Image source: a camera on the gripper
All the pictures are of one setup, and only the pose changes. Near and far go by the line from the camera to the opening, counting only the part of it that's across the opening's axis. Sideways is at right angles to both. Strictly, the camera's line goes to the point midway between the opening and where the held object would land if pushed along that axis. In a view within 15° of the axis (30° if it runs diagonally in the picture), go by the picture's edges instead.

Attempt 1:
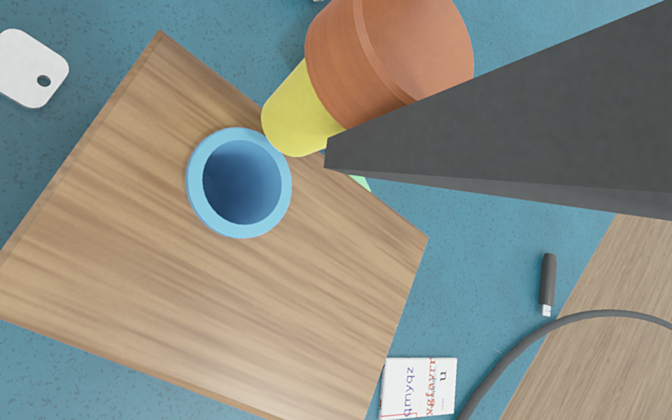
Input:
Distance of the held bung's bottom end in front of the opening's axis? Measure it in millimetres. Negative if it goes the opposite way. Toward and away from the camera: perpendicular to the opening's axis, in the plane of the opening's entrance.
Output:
-15
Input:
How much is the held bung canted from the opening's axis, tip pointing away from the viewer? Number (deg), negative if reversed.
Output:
-3
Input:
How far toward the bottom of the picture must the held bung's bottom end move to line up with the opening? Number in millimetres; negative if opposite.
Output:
9

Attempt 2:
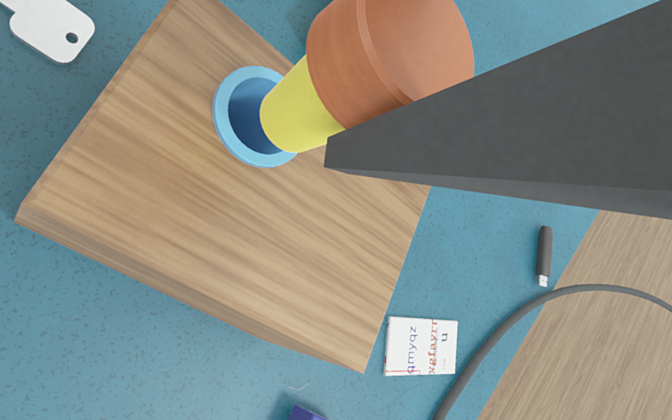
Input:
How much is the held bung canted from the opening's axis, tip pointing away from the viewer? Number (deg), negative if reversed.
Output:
-3
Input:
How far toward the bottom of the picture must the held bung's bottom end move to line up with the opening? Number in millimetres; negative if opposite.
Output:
-4

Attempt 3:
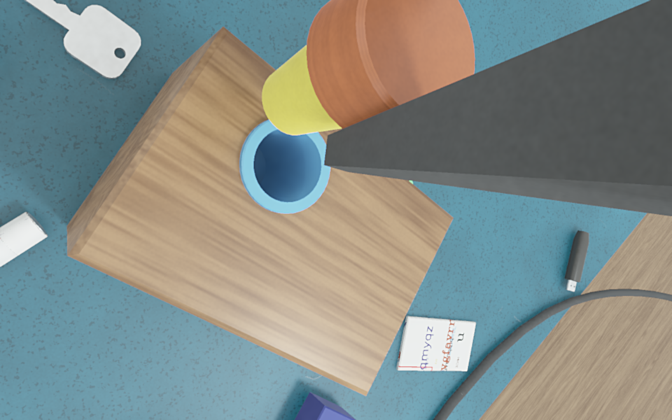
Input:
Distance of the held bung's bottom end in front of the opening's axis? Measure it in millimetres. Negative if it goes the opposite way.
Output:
2
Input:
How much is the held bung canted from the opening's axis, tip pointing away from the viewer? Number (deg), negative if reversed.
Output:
-7
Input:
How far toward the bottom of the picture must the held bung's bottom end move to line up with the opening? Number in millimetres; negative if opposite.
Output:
16

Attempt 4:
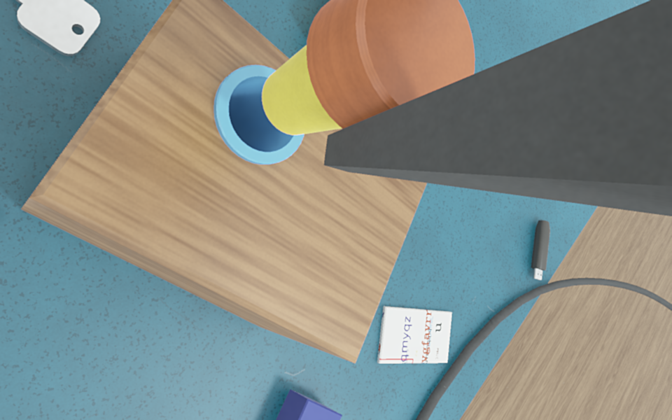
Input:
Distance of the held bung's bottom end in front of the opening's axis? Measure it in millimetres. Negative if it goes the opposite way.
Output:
0
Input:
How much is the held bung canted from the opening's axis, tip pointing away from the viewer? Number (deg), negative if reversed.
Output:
0
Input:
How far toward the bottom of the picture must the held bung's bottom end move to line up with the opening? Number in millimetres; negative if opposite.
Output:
0

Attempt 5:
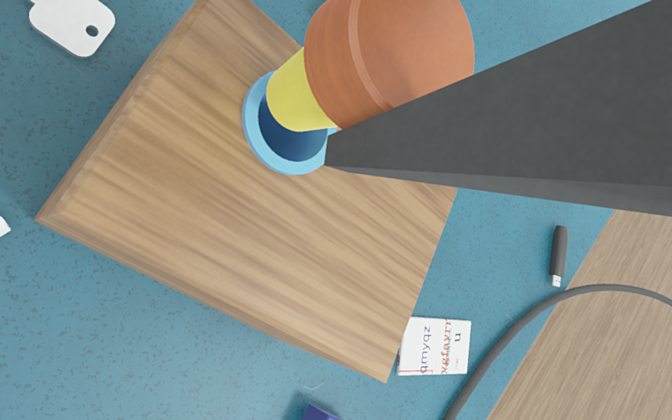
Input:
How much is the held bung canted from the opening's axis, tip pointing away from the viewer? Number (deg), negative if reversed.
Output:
3
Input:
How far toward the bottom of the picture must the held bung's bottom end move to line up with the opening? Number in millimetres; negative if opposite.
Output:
5

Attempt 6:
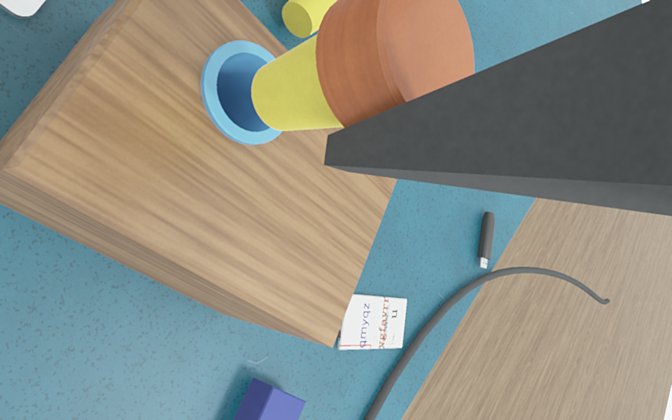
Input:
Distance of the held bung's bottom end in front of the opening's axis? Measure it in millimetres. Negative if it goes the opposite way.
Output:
2
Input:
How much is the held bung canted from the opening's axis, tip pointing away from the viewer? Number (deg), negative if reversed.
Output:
0
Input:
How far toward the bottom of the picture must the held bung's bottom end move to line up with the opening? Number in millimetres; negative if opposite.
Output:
-3

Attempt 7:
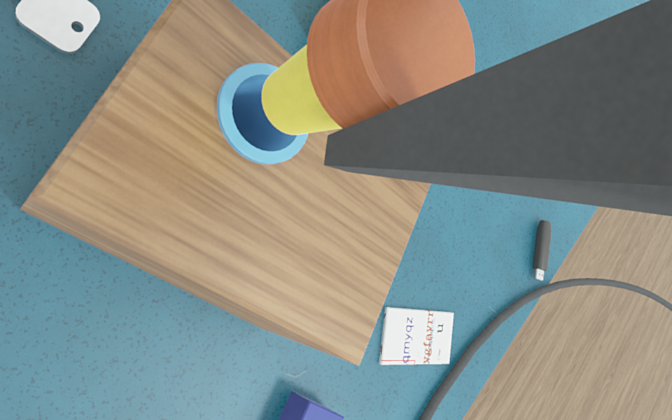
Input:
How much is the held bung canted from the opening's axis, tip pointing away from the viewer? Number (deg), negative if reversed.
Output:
0
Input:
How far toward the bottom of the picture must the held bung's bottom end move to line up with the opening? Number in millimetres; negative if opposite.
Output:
0

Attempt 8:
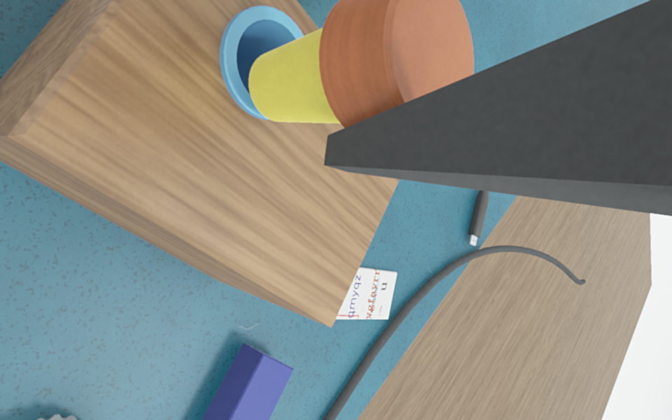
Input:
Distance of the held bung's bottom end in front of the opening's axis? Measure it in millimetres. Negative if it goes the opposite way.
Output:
3
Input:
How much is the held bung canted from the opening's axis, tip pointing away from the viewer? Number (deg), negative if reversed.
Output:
-1
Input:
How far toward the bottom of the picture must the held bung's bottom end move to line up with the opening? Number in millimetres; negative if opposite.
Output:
-6
